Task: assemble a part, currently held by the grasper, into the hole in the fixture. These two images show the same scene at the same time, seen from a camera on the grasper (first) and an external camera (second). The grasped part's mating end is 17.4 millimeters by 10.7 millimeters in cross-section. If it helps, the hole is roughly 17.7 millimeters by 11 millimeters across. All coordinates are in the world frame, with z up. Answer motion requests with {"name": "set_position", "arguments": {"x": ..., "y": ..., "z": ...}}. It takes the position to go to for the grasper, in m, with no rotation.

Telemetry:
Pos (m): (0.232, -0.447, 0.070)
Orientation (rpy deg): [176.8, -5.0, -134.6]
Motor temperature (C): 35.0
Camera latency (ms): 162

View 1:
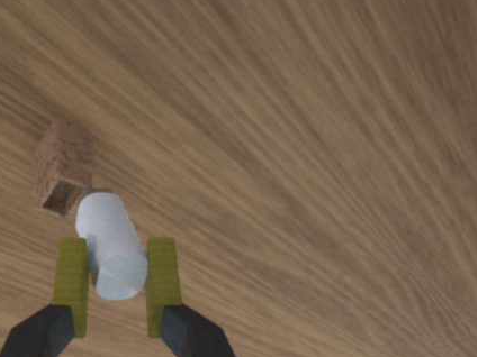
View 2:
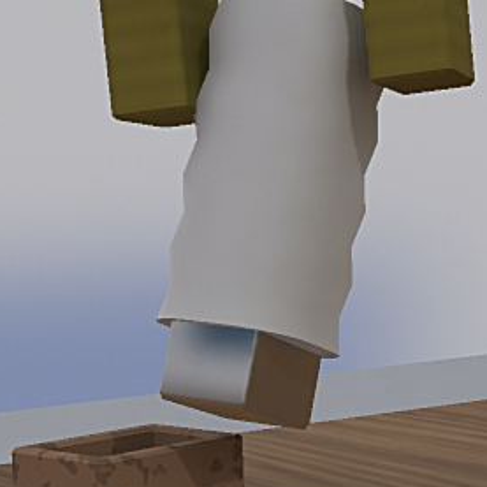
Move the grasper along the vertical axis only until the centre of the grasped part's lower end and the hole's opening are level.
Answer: {"name": "set_position", "arguments": {"x": 0.232, "y": -0.447, "z": 0.067}}
